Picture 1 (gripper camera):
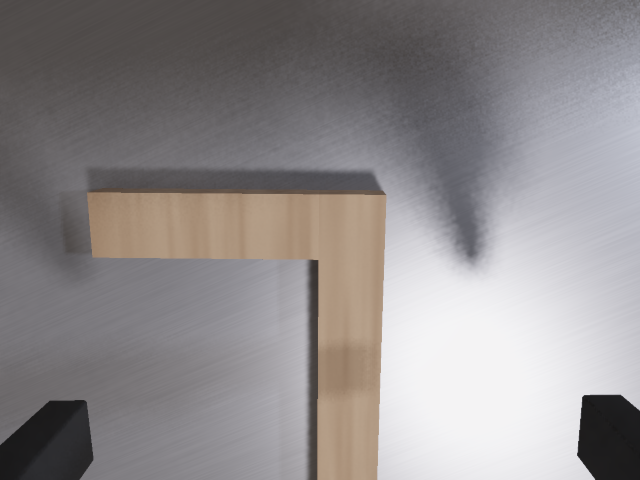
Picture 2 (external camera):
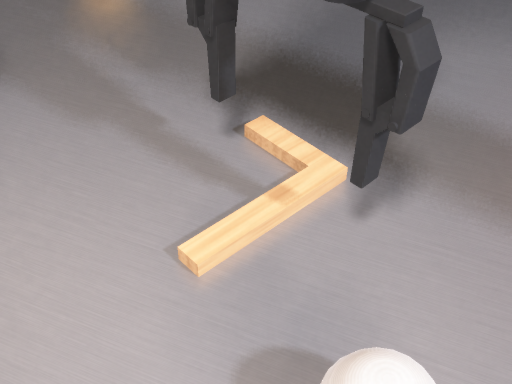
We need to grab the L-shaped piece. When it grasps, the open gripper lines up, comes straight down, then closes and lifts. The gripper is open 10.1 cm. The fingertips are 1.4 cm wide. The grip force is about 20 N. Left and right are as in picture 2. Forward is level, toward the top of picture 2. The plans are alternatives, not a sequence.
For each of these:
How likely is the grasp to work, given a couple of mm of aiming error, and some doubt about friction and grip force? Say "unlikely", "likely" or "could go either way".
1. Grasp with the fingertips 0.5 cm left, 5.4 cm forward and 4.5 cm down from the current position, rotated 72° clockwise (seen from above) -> likely
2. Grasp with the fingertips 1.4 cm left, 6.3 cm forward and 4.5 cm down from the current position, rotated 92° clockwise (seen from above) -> likely
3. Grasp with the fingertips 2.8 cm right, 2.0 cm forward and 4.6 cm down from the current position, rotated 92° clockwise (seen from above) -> unlikely
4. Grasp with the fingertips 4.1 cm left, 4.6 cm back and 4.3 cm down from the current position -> likely
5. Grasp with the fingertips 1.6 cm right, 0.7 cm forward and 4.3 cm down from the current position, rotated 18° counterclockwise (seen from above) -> could go either way
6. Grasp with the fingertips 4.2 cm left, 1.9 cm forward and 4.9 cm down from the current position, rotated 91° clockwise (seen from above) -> unlikely
